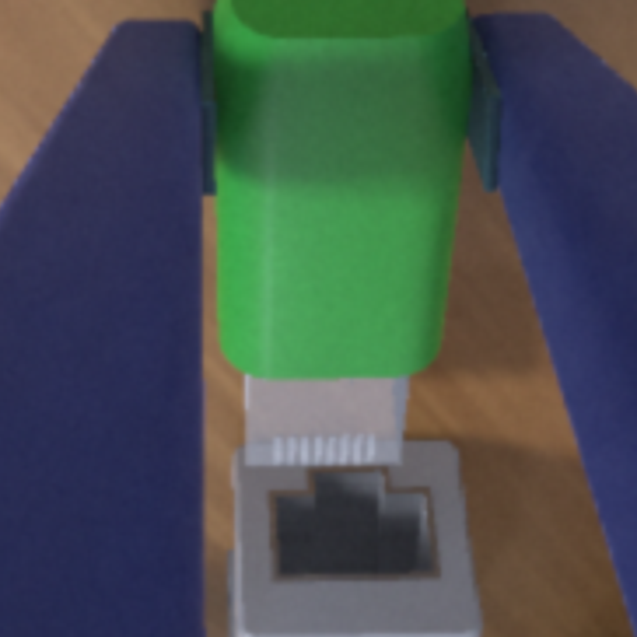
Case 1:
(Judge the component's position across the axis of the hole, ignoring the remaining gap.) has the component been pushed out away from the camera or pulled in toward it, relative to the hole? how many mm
pushed out away from the camera, 1.2 mm
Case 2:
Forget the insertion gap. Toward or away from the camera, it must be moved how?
Toward the camera
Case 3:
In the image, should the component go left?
No
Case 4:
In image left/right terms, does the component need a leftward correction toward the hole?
No
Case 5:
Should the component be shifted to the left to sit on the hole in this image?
No
